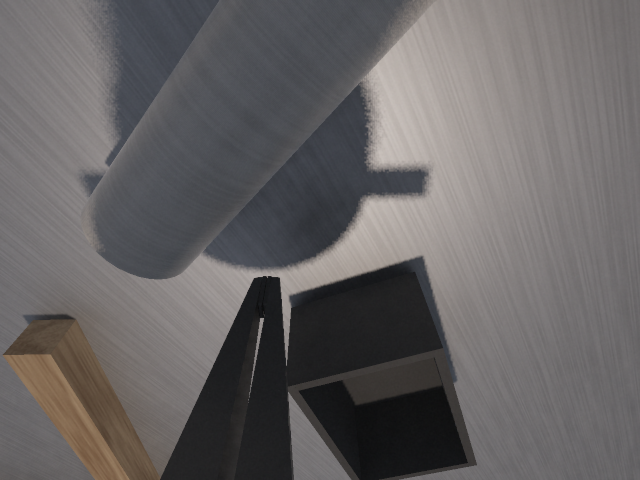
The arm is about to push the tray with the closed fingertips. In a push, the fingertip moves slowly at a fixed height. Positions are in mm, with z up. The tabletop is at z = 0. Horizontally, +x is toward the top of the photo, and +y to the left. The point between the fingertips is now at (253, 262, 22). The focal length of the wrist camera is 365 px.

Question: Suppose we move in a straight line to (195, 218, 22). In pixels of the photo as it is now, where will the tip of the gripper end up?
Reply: (367, 372)

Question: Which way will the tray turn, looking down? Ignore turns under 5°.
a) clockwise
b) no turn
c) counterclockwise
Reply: b
